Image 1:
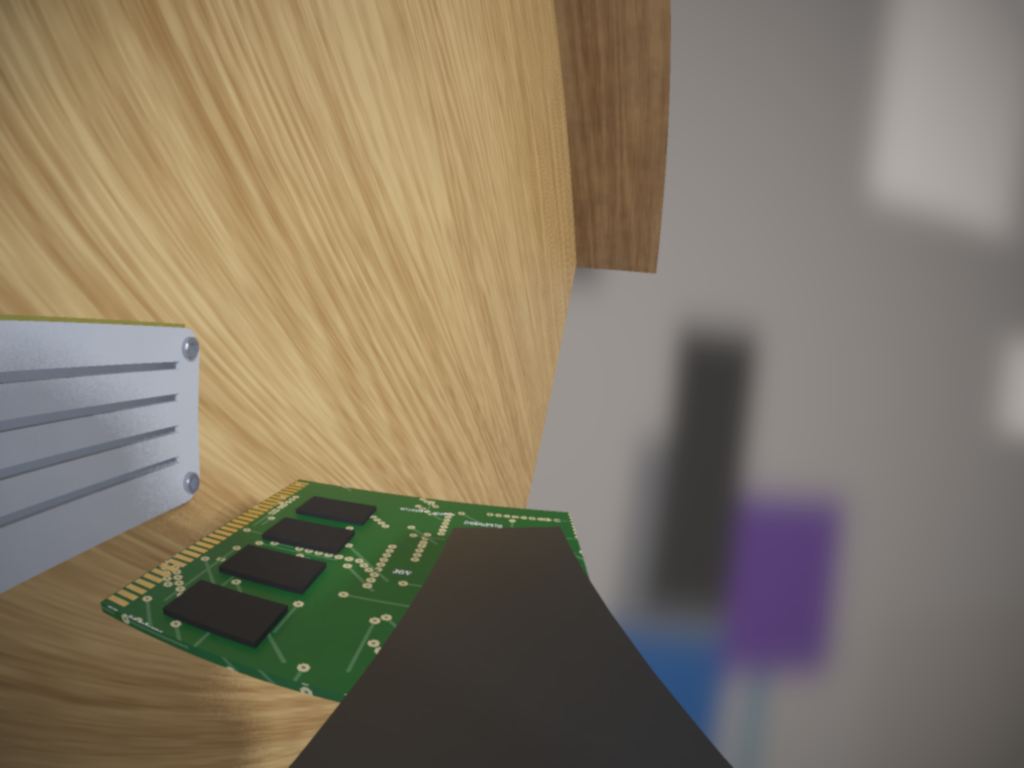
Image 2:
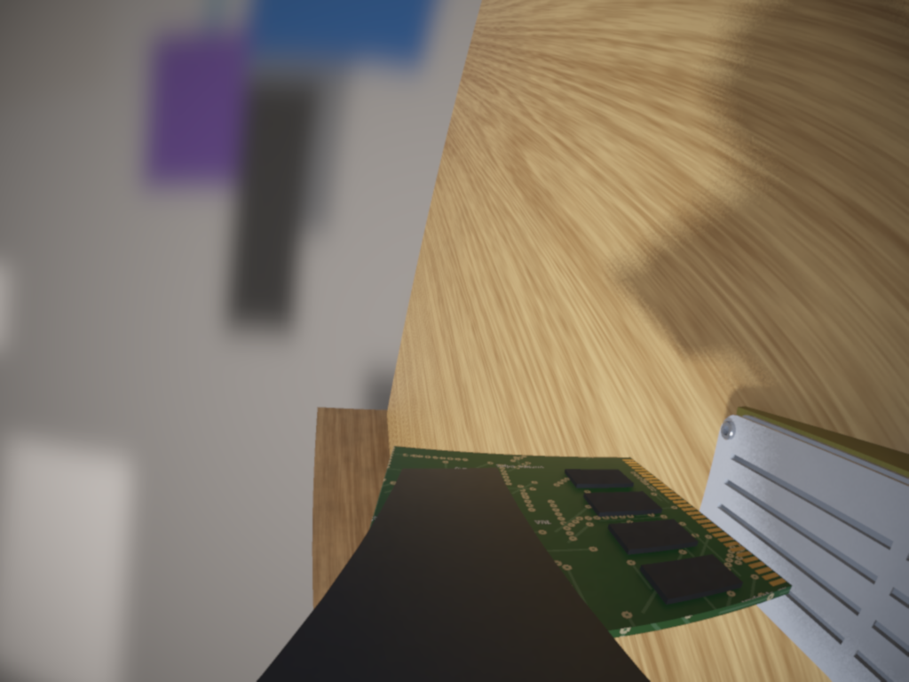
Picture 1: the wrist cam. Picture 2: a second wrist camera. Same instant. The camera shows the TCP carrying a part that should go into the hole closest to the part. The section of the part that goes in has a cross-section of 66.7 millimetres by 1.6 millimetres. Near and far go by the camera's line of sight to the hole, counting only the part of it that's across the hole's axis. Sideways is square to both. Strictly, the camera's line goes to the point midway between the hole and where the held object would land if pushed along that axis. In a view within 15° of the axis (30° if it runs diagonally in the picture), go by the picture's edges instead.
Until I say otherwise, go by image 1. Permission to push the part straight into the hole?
Yes. It's lined up and straight, so guide it straight in.
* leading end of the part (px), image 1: [224, 528]
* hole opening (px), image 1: [96, 488]
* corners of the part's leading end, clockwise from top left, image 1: [105, 598], [296, 480], [296, 486], [107, 607]
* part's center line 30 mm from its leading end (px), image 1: [370, 560]
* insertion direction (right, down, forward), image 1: [-1.00, -0.09, 0.01]
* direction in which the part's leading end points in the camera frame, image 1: [-1.00, -0.09, 0.02]
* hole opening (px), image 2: [800, 493]
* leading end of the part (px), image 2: [692, 509]
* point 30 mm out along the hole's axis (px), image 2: [723, 505]
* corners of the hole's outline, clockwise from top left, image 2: [732, 453], [891, 540], [887, 549], [731, 459]
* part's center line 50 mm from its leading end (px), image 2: [467, 514]
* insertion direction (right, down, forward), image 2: [1.00, 0.09, 0.03]
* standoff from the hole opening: 39.6 mm
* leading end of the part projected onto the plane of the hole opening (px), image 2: [800, 493]
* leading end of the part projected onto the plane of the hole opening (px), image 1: [95, 488]
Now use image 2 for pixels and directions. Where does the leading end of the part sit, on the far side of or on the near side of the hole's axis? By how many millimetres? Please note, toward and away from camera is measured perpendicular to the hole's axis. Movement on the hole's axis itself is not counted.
near side, 0.2 mm
